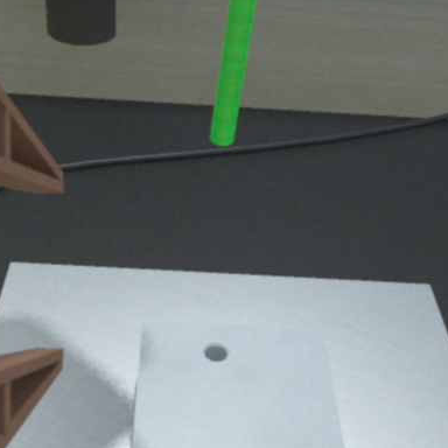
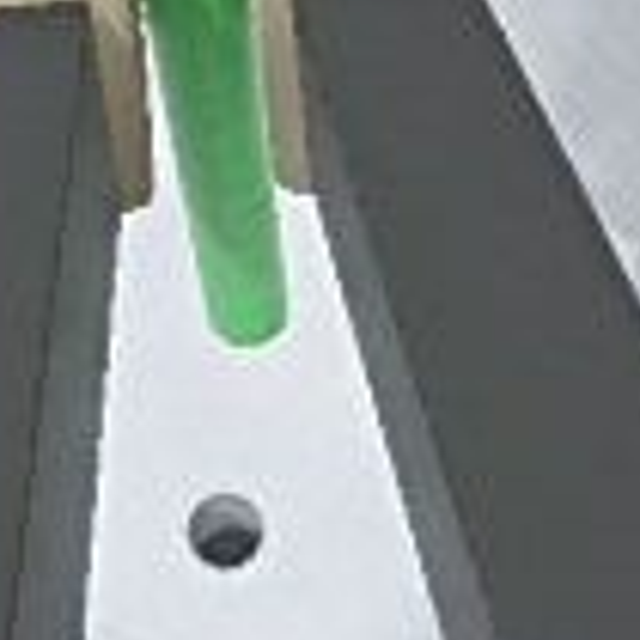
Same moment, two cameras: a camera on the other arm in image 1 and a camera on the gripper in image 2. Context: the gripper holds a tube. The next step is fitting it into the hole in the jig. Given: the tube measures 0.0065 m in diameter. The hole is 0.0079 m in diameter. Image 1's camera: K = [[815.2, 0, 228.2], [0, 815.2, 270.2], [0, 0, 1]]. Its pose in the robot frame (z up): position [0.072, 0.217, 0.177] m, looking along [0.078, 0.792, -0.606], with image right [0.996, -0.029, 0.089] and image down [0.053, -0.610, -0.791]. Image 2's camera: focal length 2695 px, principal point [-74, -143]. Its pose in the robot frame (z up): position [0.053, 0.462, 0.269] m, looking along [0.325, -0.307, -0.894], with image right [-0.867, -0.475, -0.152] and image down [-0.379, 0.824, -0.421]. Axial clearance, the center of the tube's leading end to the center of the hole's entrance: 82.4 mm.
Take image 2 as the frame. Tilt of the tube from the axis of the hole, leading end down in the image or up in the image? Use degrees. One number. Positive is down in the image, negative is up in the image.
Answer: 4

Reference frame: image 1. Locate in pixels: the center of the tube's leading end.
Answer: [221, 139]

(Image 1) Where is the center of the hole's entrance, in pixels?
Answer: [216, 352]

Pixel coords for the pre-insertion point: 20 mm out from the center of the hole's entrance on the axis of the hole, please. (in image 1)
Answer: [221, 307]

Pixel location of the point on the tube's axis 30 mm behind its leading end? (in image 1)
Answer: [237, 36]

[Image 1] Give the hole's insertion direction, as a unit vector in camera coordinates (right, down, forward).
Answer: [-0.09, 0.79, 0.61]

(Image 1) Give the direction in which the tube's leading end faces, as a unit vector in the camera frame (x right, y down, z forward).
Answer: [-0.14, 0.75, 0.65]

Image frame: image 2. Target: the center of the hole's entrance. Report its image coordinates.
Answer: [224, 529]

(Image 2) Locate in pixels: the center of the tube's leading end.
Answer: [247, 307]

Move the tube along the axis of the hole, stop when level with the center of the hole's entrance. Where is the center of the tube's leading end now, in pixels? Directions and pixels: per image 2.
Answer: [283, 525]

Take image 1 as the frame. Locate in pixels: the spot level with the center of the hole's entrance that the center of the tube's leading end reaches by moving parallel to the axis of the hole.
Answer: [200, 357]

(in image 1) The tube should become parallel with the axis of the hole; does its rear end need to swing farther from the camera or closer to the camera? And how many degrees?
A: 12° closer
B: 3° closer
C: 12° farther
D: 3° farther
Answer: D

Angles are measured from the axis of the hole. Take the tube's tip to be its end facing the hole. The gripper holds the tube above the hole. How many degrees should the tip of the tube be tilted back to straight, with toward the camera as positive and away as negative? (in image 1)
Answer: +3°

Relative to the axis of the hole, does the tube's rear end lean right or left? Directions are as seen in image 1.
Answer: right

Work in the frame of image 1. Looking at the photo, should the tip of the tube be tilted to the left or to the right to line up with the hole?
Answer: To the right.
